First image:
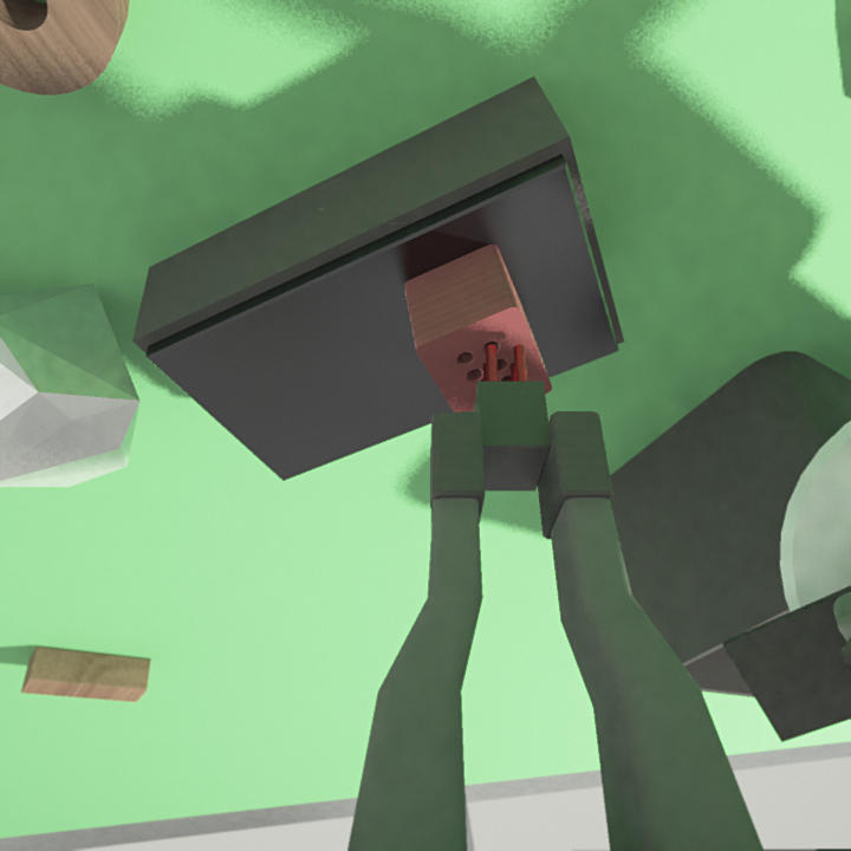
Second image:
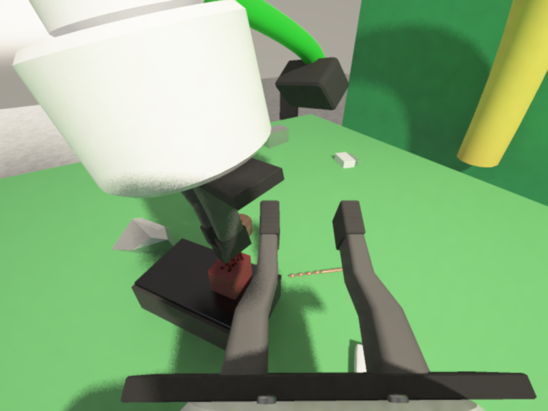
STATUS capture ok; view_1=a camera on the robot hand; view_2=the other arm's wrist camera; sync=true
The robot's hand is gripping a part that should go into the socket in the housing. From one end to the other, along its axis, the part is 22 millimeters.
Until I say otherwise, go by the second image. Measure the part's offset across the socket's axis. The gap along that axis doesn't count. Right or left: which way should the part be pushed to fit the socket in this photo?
It should be pushed to the left.
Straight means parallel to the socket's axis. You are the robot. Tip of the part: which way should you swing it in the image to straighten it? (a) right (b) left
b
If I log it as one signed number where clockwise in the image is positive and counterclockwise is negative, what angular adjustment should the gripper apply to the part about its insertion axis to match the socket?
-23°
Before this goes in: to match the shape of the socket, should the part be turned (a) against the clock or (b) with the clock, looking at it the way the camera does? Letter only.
a
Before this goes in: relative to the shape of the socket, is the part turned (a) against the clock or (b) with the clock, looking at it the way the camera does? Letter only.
b
